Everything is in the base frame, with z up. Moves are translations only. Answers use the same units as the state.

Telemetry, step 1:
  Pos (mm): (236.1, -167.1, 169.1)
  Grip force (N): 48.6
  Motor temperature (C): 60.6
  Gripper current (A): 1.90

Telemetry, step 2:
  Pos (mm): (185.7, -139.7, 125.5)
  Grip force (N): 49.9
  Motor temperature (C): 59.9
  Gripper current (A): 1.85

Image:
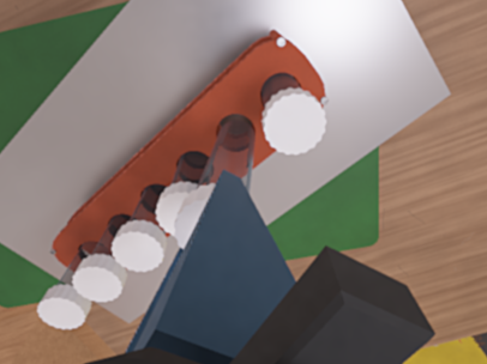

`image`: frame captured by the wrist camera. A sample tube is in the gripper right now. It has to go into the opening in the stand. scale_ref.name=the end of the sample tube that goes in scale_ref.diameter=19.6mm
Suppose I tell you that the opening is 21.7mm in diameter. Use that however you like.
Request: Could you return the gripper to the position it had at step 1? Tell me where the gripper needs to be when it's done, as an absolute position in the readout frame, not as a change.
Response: (236.1, -167.1, 169.1)
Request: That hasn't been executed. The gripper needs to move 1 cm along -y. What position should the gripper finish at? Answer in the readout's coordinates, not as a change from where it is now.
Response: (185.7, -149.7, 125.5)
